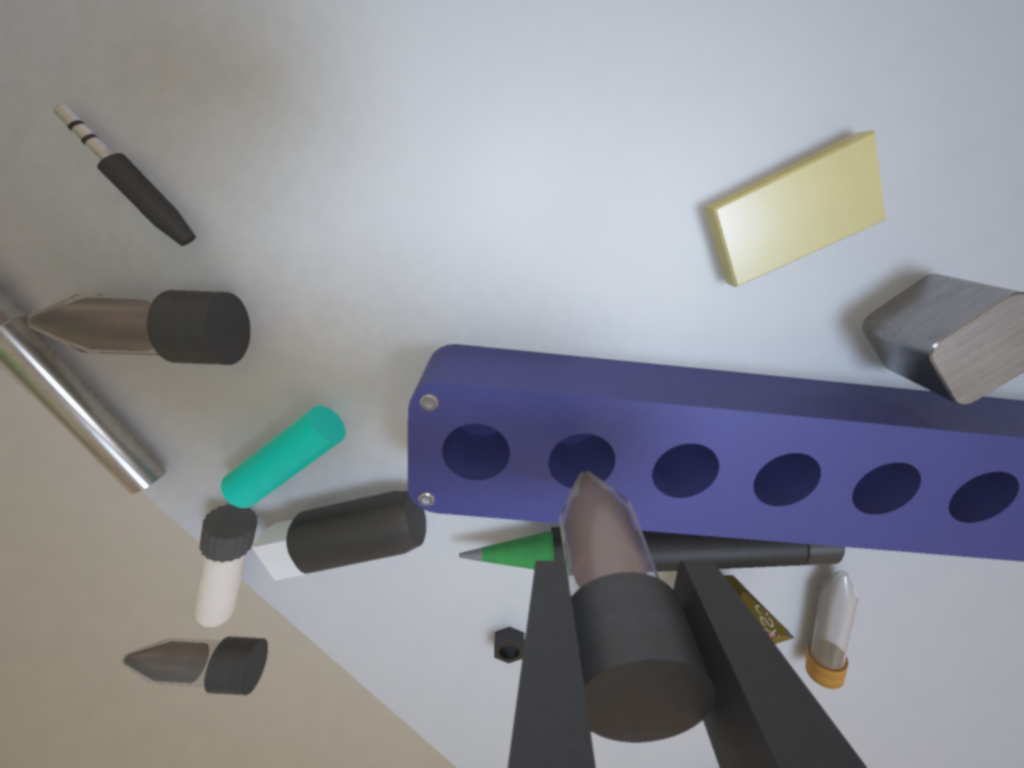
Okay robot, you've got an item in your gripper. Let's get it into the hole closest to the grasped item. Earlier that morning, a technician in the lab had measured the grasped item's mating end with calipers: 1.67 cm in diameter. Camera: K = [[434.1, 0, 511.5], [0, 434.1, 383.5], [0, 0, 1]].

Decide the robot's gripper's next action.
It's lined up and straight, so slide it straight in.
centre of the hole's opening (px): [581, 462]
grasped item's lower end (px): [585, 477]
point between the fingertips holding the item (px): [618, 588]
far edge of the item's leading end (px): [587, 484]
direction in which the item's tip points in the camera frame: [-0.01, -0.42, 0.91]
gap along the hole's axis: 7 mm
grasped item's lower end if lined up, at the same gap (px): [585, 477]
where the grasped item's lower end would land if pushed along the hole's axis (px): [581, 462]
